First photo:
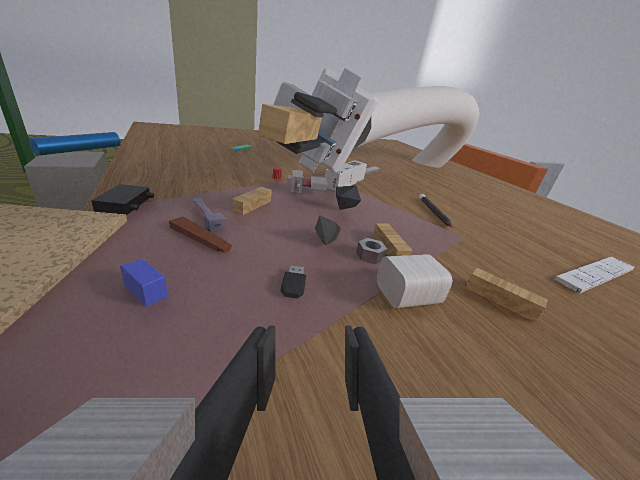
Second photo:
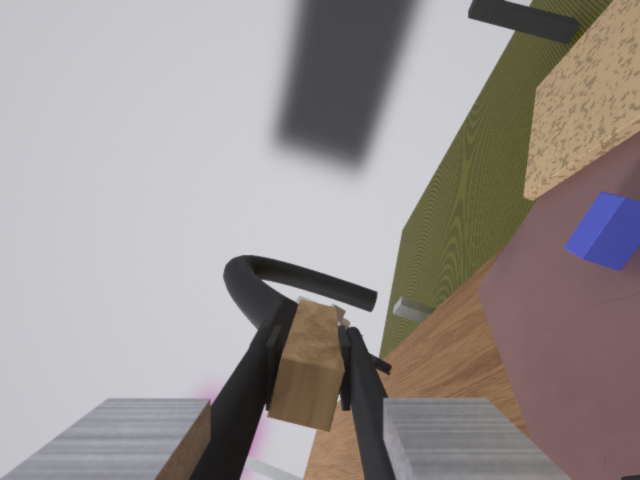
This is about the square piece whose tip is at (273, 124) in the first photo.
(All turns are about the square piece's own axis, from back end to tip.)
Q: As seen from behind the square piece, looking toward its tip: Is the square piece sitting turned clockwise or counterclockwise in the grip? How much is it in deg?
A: 13.6° clockwise
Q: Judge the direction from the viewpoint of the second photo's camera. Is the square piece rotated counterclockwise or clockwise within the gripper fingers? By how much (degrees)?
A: 13.6° clockwise
